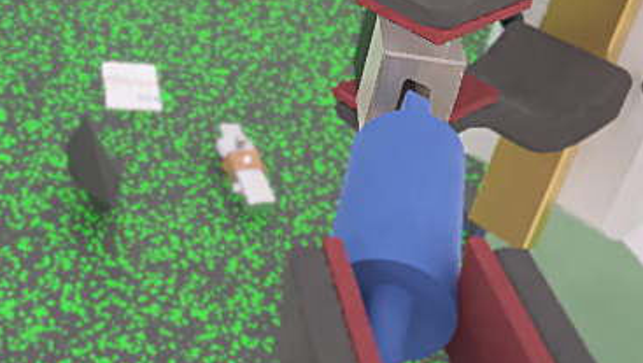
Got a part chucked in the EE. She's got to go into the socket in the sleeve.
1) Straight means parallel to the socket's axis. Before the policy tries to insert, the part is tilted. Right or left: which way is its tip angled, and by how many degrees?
Right, 10.1 degrees
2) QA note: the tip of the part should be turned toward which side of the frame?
Left
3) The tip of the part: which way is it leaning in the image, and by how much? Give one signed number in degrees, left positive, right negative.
-10.1°
